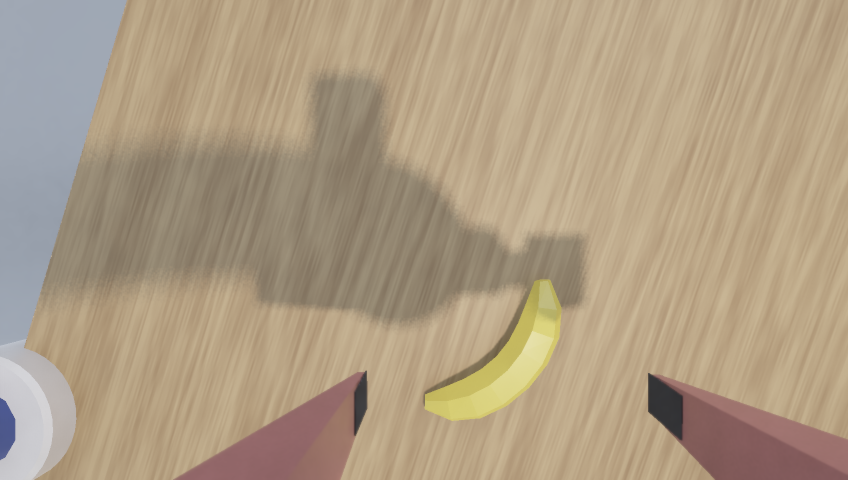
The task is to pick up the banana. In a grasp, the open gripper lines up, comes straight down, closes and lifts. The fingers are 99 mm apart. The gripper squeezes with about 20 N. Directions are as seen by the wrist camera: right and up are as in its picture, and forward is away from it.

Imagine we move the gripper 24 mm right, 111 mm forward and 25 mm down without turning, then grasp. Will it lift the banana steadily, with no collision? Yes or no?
Yes
